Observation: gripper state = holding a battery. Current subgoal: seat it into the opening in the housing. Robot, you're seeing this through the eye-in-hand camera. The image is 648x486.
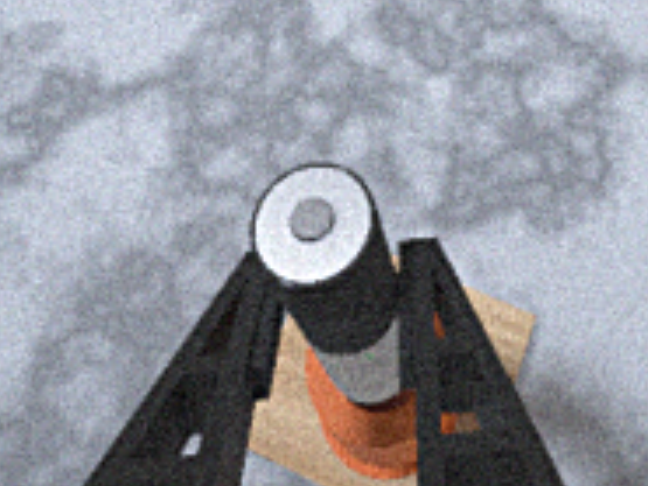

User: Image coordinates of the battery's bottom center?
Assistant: (372, 351)
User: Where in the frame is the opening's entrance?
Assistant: (380, 359)
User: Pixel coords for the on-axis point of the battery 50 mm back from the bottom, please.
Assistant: (330, 259)
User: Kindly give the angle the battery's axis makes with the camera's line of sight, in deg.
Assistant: 17°
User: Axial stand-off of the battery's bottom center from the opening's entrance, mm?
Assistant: Can't tell exactly when looking along the axis: roughly 5 to 26 mm. A side view would help.
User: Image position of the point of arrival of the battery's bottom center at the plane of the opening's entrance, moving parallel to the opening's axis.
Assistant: (374, 359)
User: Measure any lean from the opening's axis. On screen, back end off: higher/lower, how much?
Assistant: Higher, 4°
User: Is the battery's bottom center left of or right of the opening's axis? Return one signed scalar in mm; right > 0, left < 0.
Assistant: -1.3
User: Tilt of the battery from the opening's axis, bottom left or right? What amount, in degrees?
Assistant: right, 5°
